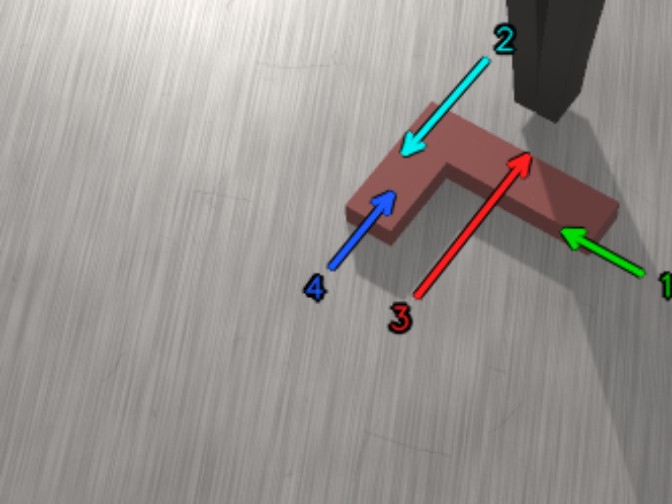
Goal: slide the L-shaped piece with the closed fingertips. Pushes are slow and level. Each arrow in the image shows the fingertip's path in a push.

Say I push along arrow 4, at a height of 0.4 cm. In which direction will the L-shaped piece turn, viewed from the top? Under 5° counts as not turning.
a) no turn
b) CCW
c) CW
c
